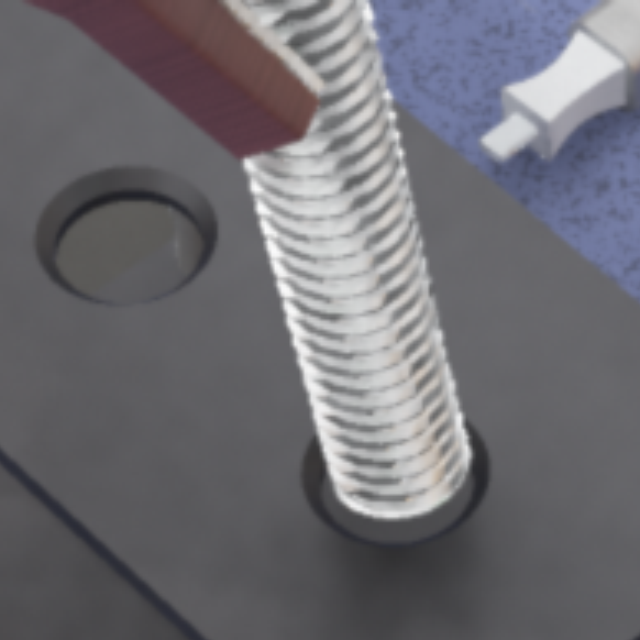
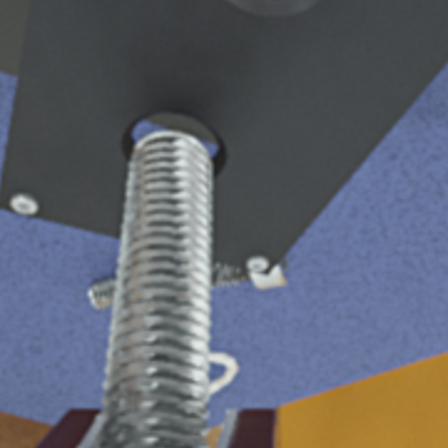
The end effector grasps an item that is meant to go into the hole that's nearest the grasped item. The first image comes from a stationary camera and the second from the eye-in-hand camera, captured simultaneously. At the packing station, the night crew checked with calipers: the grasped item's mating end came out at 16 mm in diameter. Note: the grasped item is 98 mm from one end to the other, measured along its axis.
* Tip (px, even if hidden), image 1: (401, 471)
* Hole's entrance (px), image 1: (395, 470)
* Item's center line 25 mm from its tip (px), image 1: (362, 312)
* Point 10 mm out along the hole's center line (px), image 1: (390, 415)
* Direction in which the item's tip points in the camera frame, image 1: [0.09, 0.59, 0.80]
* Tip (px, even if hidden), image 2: (172, 160)
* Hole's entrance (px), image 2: (175, 152)
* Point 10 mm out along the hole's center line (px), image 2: (171, 190)
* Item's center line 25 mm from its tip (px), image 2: (166, 250)
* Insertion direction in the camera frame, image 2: [-0.06, -0.88, 0.47]
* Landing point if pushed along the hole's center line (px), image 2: (172, 156)
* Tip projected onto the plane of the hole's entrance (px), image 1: (402, 477)
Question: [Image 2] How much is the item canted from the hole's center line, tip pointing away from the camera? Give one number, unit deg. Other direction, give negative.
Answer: +8
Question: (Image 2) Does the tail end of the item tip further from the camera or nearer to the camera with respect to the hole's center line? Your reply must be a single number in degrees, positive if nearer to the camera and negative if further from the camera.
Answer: +8
